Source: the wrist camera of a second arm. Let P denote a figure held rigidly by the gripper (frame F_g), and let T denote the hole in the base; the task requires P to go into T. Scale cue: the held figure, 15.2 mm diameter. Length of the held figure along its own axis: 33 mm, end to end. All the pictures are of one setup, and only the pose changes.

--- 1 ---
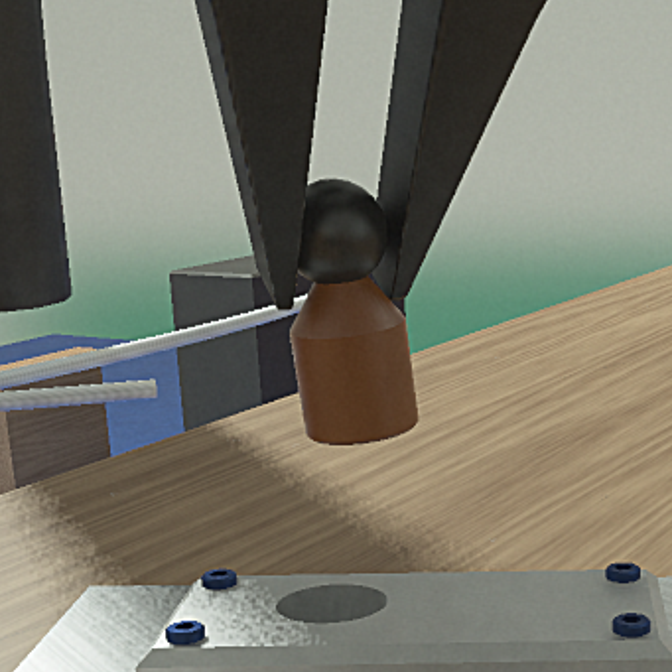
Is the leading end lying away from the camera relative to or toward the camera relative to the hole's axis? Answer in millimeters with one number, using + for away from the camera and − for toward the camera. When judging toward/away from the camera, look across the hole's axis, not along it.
-5

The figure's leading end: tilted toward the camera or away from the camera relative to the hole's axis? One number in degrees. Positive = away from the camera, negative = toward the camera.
2
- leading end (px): (363, 429)
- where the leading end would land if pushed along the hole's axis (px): (373, 612)
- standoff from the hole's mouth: 26 mm

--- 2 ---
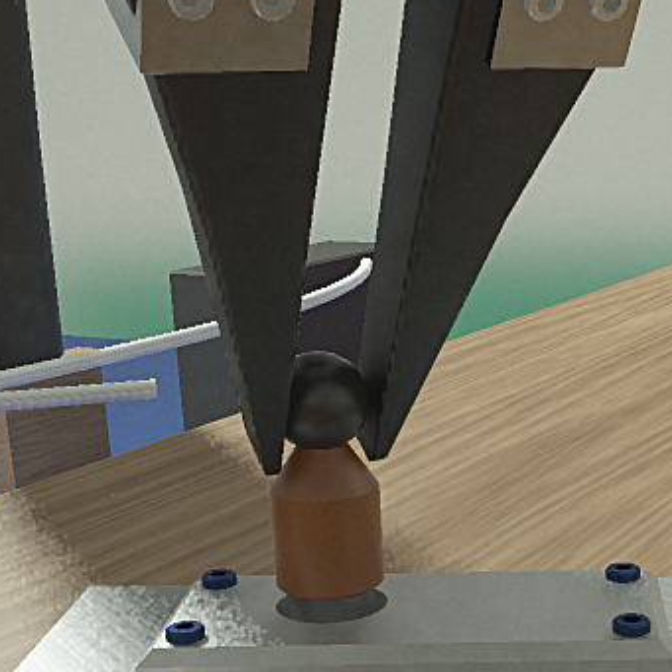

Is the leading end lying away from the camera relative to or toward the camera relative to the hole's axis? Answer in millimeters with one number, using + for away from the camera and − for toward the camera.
0

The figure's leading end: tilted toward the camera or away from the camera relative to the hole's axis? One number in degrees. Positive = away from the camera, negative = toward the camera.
0
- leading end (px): (330, 582)
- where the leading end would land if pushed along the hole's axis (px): (332, 603)
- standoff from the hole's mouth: 3 mm

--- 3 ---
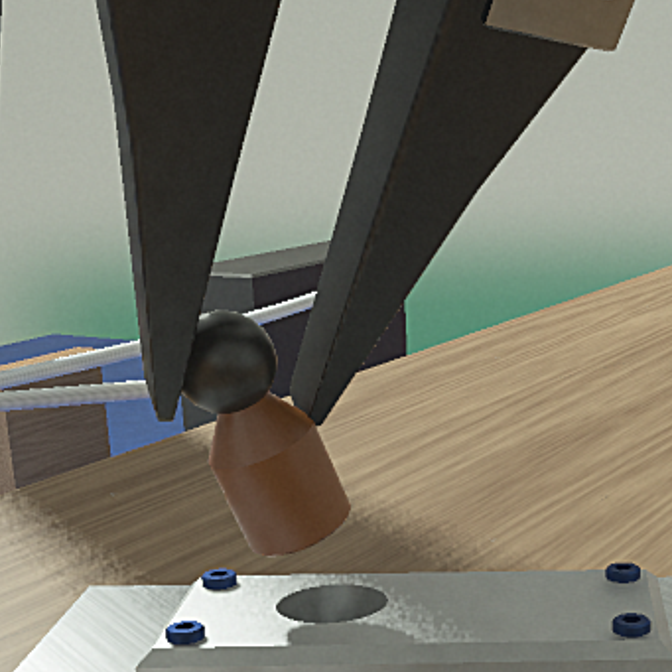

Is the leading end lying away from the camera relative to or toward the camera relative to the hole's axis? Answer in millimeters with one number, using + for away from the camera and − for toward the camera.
1

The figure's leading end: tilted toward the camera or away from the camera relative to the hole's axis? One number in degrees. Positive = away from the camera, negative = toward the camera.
8
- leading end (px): (301, 528)
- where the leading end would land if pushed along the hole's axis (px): (306, 601)
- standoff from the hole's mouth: 11 mm

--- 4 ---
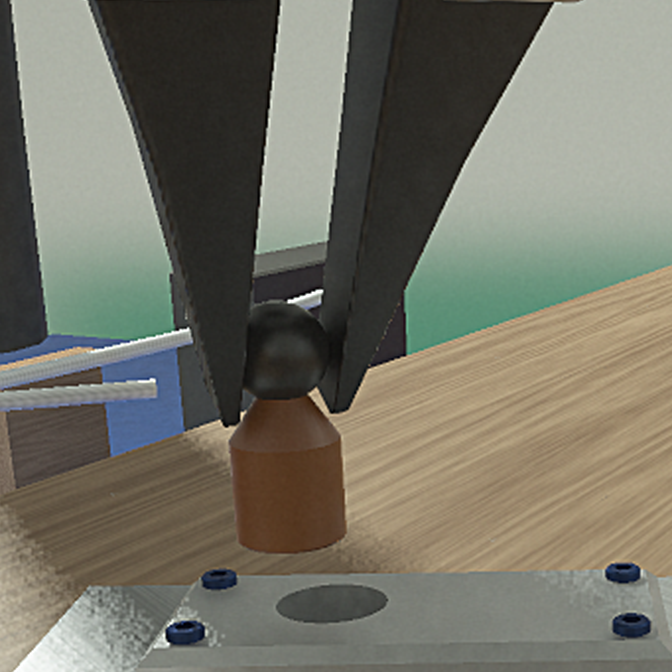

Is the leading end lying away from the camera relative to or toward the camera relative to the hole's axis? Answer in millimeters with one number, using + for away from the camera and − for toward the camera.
0

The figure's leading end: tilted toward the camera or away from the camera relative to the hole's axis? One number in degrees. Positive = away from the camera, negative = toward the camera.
0
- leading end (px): (292, 537)
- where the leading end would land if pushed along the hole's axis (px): (297, 606)
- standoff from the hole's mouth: 10 mm

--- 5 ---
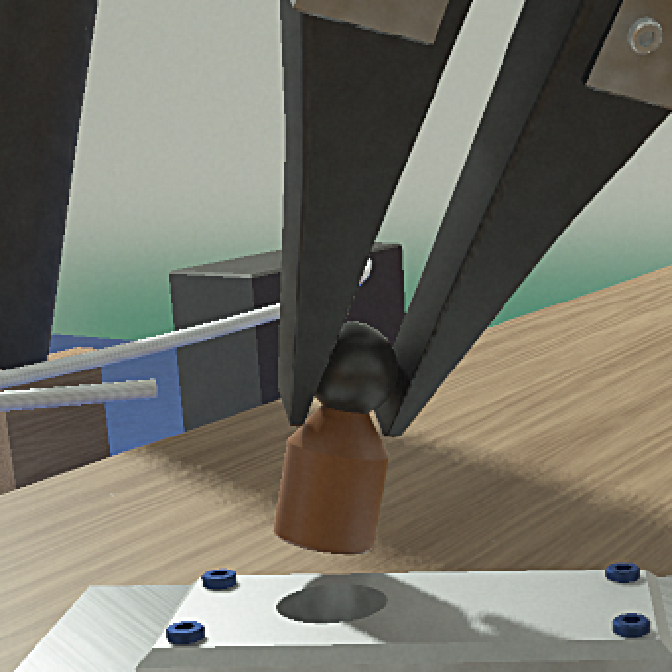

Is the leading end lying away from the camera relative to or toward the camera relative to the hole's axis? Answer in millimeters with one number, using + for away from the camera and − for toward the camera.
13

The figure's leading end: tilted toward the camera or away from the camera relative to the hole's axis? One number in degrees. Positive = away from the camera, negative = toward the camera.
-5
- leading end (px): (323, 541)
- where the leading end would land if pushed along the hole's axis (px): (325, 573)
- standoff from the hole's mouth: 5 mm

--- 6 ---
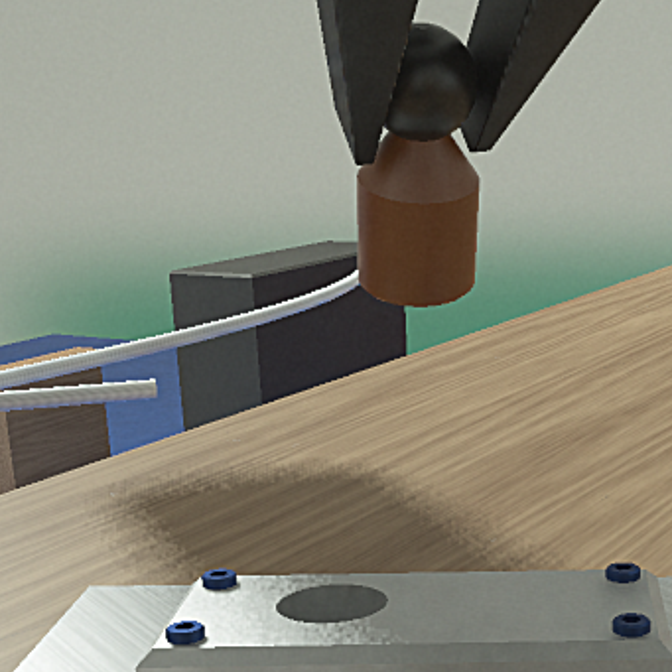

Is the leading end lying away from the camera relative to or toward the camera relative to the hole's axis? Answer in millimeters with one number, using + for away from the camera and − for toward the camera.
-6

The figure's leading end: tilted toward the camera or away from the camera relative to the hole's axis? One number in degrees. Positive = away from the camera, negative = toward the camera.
20
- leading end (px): (416, 280)
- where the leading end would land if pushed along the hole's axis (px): (430, 611)
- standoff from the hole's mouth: 46 mm

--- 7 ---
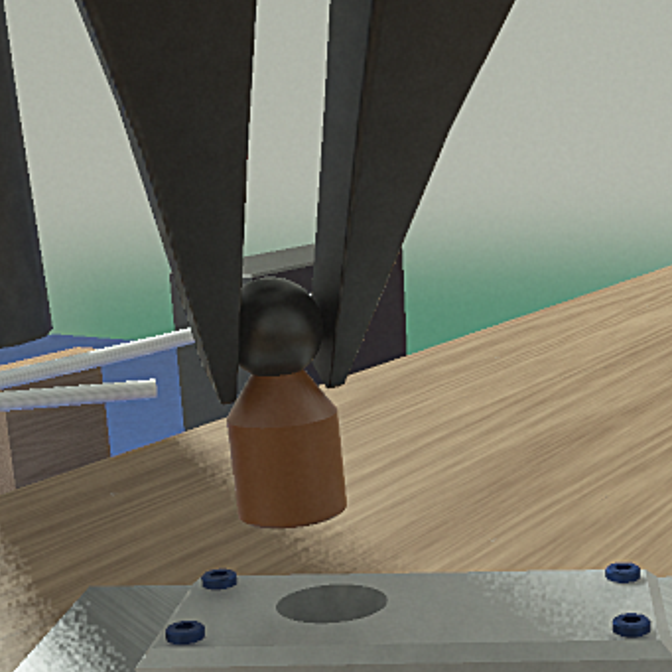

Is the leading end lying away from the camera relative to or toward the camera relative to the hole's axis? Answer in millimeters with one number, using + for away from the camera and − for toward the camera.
3

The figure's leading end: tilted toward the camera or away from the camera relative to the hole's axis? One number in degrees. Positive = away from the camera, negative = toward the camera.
0
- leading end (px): (293, 512)
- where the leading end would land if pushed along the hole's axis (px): (299, 599)
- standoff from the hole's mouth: 13 mm

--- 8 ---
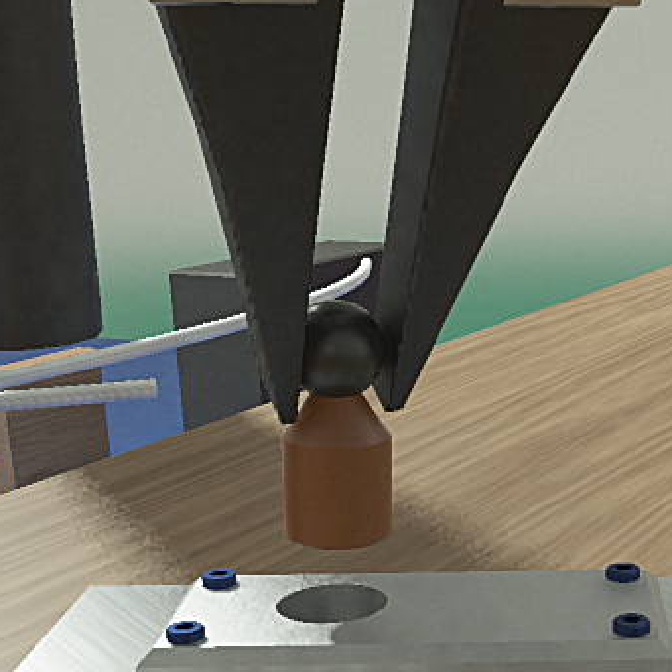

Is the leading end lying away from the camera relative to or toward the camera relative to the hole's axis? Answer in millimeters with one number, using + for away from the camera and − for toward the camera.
1

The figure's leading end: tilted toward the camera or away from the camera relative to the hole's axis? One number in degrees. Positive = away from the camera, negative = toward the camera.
-1
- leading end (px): (338, 534)
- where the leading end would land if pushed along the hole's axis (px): (342, 600)
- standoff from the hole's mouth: 10 mm
